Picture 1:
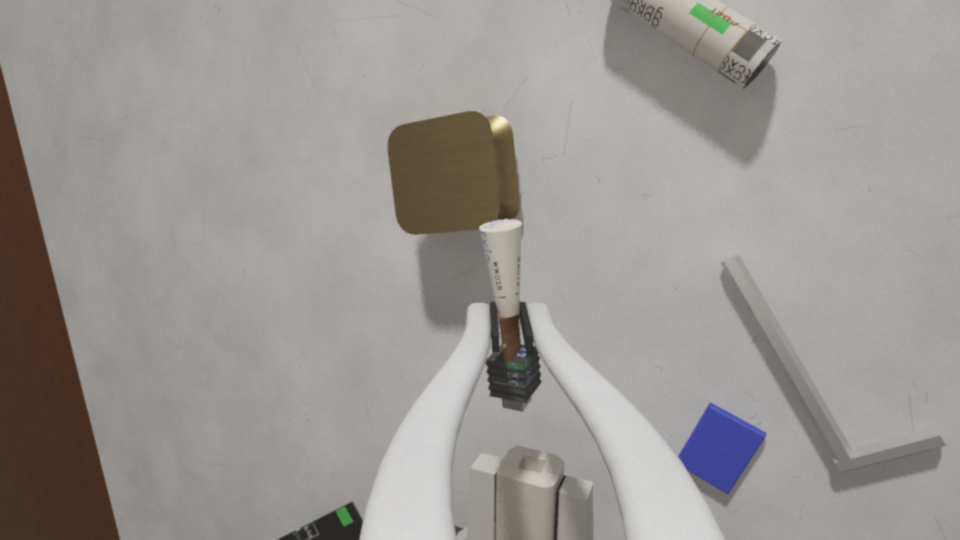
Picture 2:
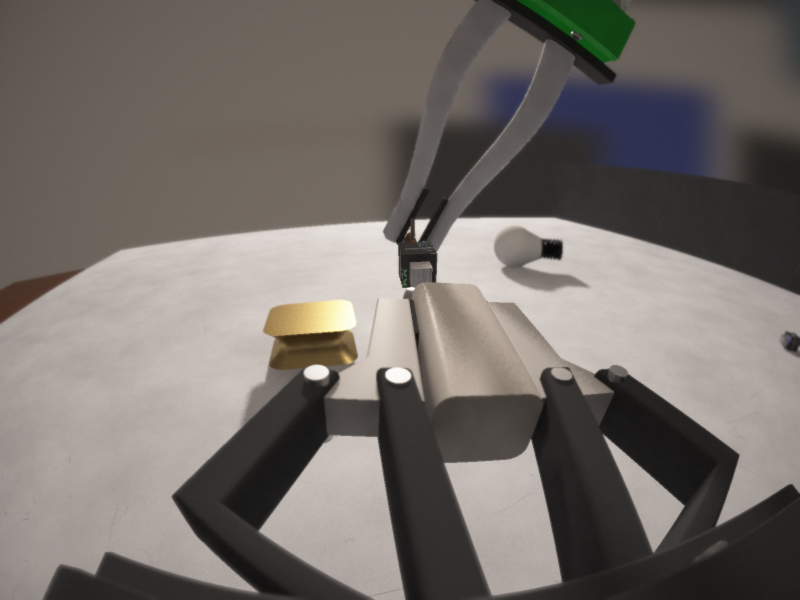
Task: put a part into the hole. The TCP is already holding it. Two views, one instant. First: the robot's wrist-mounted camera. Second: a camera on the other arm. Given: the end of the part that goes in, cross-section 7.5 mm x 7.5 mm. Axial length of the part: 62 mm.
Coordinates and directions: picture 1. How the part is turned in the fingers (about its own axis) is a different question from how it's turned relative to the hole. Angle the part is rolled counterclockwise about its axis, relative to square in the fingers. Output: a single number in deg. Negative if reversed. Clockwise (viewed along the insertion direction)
-28
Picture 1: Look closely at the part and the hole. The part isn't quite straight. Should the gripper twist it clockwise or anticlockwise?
anticlockwise
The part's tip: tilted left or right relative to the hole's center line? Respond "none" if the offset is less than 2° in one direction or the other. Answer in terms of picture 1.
Right
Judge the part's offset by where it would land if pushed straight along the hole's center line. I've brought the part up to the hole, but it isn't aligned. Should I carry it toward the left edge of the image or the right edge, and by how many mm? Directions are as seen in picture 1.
The right edge, 5.4 mm
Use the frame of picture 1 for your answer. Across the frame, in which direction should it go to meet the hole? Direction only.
right
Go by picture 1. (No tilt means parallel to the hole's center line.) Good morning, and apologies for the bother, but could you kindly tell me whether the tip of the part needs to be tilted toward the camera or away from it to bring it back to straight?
Toward
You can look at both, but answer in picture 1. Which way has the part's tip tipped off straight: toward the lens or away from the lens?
Away from the lens, by 3°.
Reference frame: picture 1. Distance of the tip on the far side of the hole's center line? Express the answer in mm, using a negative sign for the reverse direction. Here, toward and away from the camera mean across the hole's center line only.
1.7
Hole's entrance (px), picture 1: (531,463)
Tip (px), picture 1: (517,404)
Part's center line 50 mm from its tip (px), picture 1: (504,262)
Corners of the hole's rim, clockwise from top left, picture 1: (524,454), (546,459), (539,473), (516,467)
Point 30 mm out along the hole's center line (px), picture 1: (534,383)
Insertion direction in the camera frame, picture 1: [0.00, 0.96, 0.27]
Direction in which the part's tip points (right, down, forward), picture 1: [0.10, 0.94, 0.32]
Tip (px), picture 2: (422,278)
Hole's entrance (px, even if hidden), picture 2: (447,304)
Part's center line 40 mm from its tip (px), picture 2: (407,238)
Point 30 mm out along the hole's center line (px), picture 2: (434,270)
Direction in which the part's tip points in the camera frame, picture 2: [0.11, 0.50, -0.86]
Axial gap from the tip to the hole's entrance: 21.3 mm
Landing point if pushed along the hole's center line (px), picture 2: (428,303)
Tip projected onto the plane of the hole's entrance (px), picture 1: (516,459)
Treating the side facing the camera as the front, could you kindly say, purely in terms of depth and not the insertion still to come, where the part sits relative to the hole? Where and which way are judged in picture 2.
In front of it
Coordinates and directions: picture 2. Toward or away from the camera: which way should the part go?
Away from the camera
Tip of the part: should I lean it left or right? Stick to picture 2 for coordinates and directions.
Left.
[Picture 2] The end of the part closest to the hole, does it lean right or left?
It leans right.
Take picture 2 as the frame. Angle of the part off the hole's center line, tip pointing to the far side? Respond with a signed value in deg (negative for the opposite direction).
6
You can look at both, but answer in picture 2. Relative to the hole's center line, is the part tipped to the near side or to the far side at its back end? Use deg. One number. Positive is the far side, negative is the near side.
-6
